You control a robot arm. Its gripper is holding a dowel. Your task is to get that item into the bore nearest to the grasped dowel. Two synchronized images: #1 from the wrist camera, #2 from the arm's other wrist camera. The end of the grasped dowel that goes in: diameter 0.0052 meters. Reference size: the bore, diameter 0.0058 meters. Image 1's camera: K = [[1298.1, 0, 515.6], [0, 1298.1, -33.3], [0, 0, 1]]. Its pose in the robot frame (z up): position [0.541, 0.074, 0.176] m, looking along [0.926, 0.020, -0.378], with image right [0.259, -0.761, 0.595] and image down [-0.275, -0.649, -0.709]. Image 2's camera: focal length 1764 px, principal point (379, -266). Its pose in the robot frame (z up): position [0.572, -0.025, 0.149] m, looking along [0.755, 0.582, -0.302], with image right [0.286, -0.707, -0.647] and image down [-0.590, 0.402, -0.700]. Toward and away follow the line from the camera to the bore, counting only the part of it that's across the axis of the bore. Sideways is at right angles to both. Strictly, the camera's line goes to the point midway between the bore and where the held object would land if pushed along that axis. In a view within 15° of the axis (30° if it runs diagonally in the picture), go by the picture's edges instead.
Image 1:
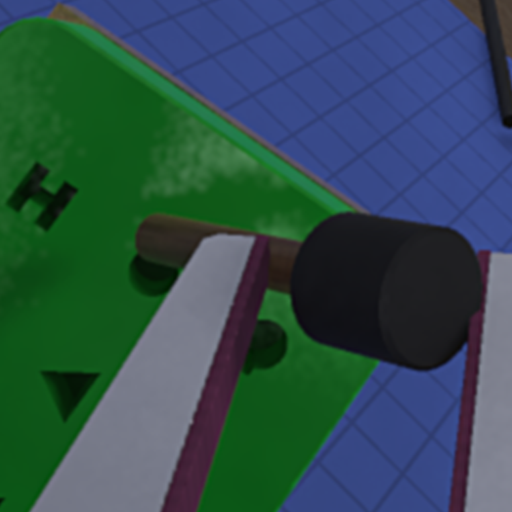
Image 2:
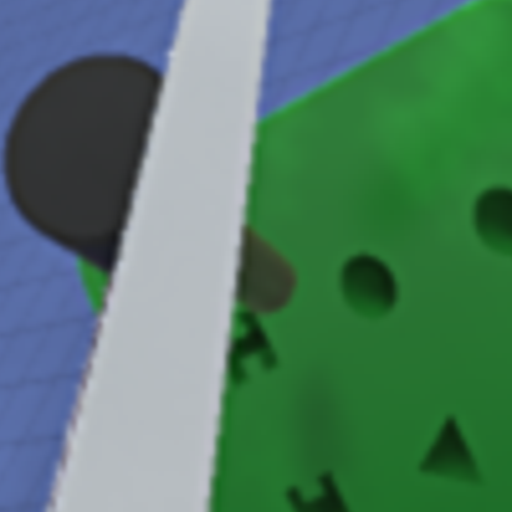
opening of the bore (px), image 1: (153, 271)
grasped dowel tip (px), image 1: (155, 237)
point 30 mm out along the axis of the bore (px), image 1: (138, 324)
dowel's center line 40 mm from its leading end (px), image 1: (402, 291)
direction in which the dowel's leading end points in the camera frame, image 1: [-0.73, 0.02, 0.68]
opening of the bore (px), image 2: (368, 286)
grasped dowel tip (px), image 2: (266, 282)
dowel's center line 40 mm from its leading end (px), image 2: (115, 163)
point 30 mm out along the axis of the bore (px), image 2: (167, 417)
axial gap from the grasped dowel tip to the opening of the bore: 9.4 mm
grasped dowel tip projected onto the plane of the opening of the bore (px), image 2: (323, 249)
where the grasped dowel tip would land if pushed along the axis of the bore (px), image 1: (159, 226)
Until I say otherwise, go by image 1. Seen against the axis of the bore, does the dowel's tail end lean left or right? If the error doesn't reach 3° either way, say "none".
right
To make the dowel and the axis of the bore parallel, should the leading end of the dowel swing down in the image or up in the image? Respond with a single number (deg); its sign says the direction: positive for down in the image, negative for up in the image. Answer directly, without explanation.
+1
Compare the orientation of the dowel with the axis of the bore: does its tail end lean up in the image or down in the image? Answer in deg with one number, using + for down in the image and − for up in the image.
+1
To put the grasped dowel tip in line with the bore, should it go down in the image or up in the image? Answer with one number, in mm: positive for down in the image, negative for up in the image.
+5.2
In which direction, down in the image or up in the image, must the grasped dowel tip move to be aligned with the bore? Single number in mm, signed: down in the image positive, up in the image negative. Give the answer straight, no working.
+5.2
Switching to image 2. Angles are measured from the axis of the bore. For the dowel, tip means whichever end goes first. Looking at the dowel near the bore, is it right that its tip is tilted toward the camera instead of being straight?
No
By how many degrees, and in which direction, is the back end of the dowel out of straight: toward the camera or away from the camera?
31°, toward the camera
